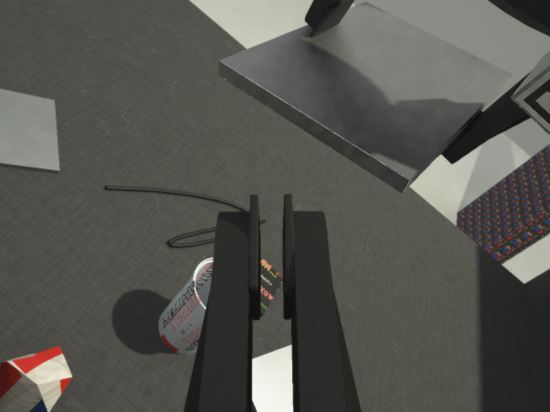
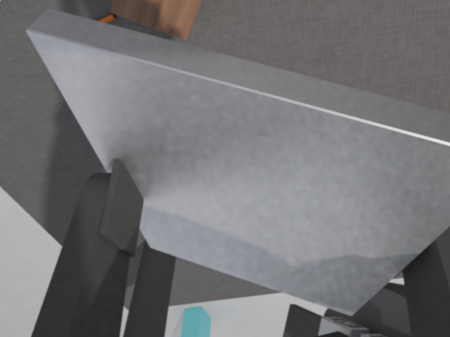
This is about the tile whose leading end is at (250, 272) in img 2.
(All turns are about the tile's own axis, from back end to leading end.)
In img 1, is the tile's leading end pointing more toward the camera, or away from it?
toward
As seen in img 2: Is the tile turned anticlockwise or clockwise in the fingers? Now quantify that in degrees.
18.0 degrees clockwise
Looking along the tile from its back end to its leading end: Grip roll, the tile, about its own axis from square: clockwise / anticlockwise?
clockwise
